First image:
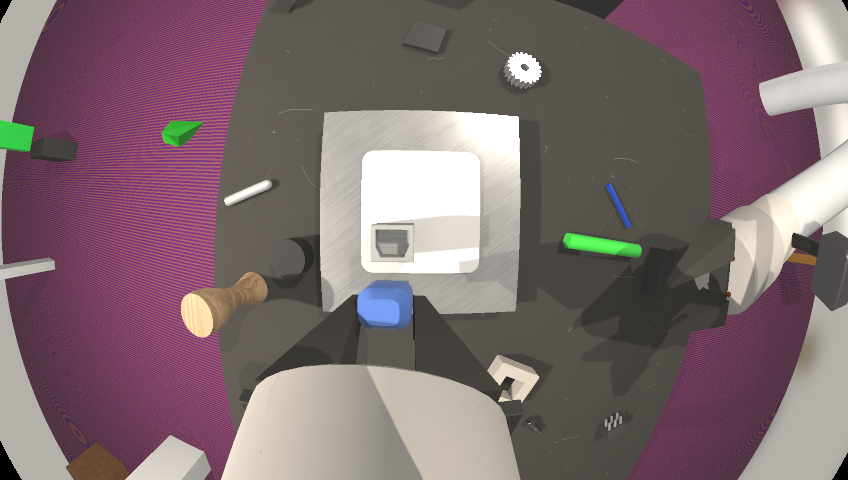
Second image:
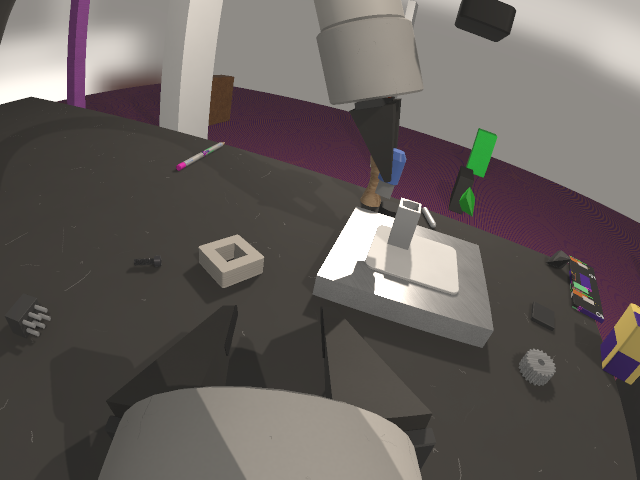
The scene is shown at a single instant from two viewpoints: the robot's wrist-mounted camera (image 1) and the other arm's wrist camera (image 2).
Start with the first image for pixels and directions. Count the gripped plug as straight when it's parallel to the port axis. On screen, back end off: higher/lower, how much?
Higher, 3.8°
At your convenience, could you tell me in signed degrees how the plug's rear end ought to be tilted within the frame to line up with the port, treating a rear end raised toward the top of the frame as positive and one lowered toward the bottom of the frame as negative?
-3.8°
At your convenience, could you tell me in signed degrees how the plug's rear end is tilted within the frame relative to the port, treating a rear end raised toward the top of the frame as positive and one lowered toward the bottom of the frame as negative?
+3.8°
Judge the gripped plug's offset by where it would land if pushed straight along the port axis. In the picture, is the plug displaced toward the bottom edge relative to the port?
Yes
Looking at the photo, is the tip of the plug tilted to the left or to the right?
To the right.
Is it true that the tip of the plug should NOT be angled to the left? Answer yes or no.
no
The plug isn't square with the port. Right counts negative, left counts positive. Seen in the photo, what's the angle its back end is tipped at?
2.3°
